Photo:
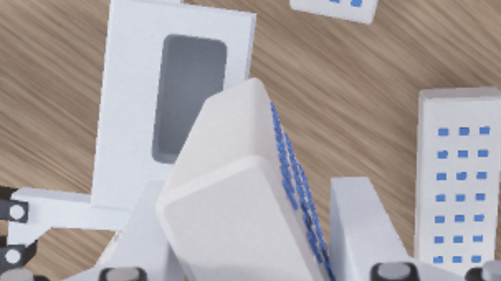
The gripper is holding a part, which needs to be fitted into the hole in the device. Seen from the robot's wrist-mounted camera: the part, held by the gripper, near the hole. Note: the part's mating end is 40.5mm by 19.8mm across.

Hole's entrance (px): (189, 101)
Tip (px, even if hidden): (256, 145)
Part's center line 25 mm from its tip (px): (257, 160)
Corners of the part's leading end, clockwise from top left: (207, 102), (256, 80), (304, 187), (257, 208)
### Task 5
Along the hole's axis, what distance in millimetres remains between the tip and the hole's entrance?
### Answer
Can't tell exactly from nearly end-on: roughly 0 to 14 mm. A side view would help.
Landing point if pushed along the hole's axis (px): (256, 144)
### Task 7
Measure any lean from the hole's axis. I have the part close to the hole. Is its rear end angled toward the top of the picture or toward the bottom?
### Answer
Bottom
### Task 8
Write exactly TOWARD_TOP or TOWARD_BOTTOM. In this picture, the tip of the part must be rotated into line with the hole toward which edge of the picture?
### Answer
TOWARD_BOTTOM
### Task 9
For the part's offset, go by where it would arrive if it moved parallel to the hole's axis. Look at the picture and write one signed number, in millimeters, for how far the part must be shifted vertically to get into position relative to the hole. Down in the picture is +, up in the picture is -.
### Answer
-13.7 mm
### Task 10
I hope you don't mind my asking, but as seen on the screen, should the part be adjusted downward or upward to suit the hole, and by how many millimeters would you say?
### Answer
Upward, 13.7 mm
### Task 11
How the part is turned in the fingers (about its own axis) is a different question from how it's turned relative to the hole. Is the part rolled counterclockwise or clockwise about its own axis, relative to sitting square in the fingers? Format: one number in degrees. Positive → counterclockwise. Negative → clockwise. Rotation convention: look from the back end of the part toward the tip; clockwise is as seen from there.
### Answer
24
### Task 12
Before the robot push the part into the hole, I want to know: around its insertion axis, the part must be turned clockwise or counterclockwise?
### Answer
Clockwise
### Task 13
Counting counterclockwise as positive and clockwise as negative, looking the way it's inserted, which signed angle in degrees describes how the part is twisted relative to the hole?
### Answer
32°
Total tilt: 5°
